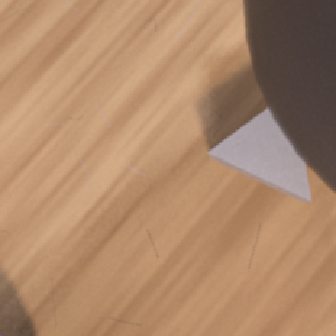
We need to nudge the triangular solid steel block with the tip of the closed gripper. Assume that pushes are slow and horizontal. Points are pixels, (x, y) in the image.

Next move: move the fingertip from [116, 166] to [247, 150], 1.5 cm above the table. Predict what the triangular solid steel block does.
It slides along with almost no turn.
